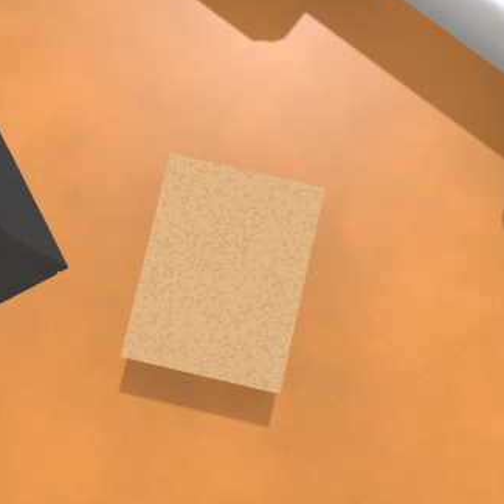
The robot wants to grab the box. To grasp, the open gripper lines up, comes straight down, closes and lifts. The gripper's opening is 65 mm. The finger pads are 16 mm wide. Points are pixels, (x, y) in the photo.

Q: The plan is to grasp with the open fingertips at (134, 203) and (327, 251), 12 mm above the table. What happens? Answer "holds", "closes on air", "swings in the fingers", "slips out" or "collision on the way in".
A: holds
